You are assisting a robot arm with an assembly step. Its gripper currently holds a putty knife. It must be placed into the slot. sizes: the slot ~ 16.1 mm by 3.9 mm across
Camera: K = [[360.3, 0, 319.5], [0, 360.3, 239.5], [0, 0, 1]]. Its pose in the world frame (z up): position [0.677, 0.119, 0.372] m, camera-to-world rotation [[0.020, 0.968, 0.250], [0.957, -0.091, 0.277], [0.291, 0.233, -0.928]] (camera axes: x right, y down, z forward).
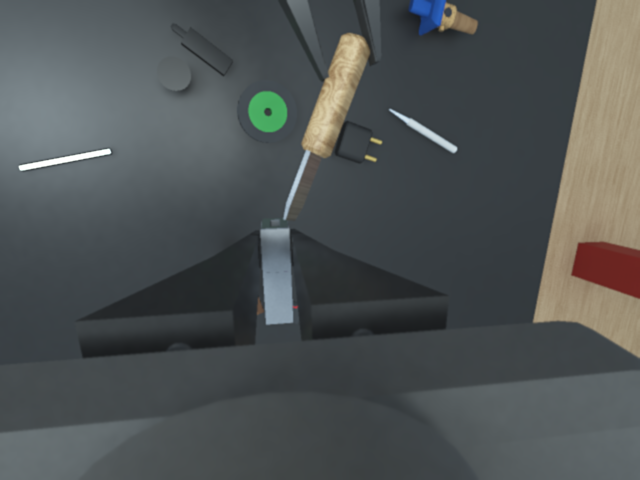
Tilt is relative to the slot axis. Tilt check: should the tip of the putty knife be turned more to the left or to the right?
right
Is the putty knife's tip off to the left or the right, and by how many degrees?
The left, 23°
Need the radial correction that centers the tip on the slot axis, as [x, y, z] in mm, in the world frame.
[0.0, -6.8, -3.9]
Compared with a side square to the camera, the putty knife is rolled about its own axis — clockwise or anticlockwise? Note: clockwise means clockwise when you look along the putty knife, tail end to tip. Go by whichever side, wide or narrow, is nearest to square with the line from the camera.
Clockwise
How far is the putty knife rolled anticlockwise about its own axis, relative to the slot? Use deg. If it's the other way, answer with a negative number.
-31
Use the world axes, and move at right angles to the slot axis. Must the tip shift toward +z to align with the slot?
No
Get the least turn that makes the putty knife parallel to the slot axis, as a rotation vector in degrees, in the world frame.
[0, -2, 23]
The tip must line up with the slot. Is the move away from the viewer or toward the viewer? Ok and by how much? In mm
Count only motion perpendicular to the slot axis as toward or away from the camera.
Unclear from this view: somewhere between 0.0 mm and 11.0 mm away. I'd look again from closer, or from another side.
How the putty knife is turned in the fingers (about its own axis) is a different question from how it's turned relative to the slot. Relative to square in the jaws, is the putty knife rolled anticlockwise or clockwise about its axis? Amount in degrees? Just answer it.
30 degrees clockwise
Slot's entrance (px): [274, 222]
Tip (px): [289, 220]
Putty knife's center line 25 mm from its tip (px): [307, 173]
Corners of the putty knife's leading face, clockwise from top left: [283, 219], [293, 220], [294, 220], [285, 220]
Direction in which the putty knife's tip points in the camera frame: [-0.37, 0.92, 0.16]
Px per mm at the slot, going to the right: 2.0
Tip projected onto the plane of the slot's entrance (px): [289, 223]
